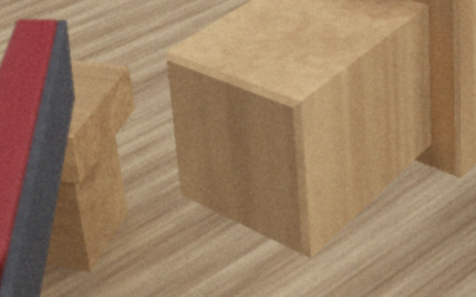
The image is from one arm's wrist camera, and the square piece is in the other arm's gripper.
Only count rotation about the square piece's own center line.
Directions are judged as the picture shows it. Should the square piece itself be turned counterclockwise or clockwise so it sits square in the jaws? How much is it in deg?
22° clockwise
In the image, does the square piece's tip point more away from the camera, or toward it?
Toward
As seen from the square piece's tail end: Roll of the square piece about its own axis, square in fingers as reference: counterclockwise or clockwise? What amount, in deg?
22° clockwise
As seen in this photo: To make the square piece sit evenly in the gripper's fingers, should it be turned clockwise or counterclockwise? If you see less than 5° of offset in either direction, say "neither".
Clockwise
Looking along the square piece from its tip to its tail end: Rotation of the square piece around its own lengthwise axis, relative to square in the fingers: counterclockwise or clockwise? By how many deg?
22° counterclockwise
